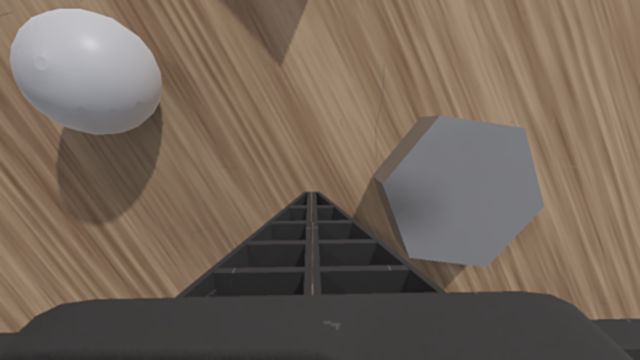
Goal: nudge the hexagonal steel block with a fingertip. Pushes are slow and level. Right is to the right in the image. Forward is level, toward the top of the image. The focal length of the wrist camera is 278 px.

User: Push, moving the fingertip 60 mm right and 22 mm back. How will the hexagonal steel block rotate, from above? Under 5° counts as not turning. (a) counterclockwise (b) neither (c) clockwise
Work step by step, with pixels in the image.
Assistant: The push goes from (311, 205) to (454, 254).
In the image, it goes mostly right.
The center of mass is at (452, 190).
The push's line passes below the center of mass.
Pushing right, below the center of mass, turns it counterclockwise.
Answer: a
